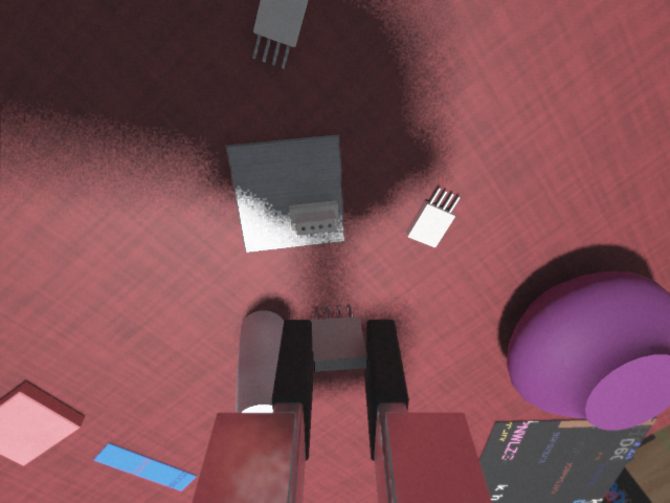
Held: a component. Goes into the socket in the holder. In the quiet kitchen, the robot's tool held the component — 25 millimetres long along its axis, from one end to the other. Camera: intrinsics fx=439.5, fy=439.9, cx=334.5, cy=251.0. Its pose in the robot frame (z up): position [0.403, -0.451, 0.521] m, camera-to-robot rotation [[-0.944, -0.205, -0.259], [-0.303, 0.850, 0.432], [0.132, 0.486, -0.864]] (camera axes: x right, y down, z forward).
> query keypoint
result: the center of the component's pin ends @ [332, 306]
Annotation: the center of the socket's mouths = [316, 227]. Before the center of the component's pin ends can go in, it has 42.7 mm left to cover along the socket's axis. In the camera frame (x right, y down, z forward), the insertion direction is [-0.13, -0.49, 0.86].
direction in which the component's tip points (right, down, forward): [-0.09, -0.54, 0.84]
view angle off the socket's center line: 26.6°
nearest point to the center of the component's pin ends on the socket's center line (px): [329, 286]
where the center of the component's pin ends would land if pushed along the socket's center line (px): [319, 244]
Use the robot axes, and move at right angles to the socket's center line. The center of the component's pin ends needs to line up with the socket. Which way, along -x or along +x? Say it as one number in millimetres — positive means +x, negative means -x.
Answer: 3.5
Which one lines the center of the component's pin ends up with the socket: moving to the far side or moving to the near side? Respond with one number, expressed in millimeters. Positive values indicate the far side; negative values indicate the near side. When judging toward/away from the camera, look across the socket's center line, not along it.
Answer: -8.1
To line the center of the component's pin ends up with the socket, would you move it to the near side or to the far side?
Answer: near side
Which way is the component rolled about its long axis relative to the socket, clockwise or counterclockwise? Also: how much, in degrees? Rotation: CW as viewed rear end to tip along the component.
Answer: 3.2° clockwise
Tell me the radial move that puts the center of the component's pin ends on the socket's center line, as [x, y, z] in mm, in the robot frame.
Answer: [3.5, -7.4, 0.0]
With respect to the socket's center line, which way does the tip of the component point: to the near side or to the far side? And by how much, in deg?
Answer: 3.0° to the near side
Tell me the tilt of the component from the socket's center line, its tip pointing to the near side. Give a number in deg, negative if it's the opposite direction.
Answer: 3.0
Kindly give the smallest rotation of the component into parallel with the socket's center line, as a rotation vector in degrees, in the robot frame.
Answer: [4, -1, 0]
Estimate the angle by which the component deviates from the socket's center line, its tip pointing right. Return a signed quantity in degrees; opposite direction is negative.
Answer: 2.8
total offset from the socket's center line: 8.1 mm
